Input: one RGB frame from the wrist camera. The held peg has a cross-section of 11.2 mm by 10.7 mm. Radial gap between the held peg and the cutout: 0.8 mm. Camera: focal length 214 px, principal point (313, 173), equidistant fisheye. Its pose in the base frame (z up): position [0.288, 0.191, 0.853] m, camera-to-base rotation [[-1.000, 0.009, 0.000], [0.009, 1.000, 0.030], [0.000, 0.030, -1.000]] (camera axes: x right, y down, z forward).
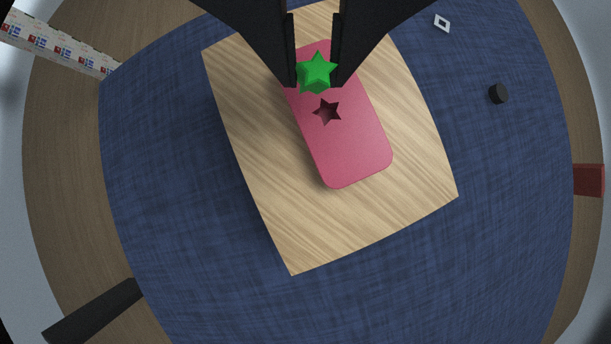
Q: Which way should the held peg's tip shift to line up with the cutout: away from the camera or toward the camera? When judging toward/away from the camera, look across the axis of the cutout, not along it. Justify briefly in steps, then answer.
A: Leading end at (308, 82), cutout at (327, 111)
Gap along the axis ≈ 19.0 mm
Pushed straight in, it lands at (308, 97)
Its miss has a component of 12.0 px away from the camera
Scale that way ≈ 2.04 px/mm
Offset = 12.0 / 2.04 = 5.9 mm
So: Toward
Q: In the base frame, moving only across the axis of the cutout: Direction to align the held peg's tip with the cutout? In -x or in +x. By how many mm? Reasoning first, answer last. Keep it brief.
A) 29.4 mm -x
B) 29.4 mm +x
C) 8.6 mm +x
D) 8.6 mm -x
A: Move right ≈ 9.1 mm, along [-1.00, 0.09, 0.00]
Move away from the camera ≈ -5.9 mm, along [-0.09, -1.00, 0.00]
x: 9.1 × -1.0 + -5.9 × -0.09 = -8.6 mm
So: D
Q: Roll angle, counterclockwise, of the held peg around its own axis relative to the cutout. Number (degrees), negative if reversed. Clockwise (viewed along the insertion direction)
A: -23
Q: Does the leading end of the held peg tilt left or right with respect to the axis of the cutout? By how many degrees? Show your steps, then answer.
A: Leading end at (308, 82)
20 mm back along its center line: (315, 73)
If it were straight, that would be at (306, 57)
The difference has a component of 9.9 px right
At about 3.44 px/mm, that's 9.9 / 3.44 = 2.9 mm
Its rear end leans asin(2.9 / 20) = 8° that way, so its leading end points left
So: Left, 8 degrees
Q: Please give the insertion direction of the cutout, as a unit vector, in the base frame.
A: [0.00, 0.00, -1.00]
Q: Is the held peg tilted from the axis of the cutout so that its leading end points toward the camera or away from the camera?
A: Away
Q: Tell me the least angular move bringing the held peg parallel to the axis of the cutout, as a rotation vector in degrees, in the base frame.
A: [14, 7, 0]
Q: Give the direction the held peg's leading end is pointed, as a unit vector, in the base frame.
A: [0.12, -0.25, -0.96]
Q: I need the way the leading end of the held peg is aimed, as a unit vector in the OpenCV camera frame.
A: [-0.12, -0.27, 0.95]
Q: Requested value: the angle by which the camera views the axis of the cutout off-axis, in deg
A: 15 degrees
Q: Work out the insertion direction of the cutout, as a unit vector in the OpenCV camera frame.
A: [0.00, -0.03, 1.00]
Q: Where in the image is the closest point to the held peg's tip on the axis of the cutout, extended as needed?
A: (330, 98)
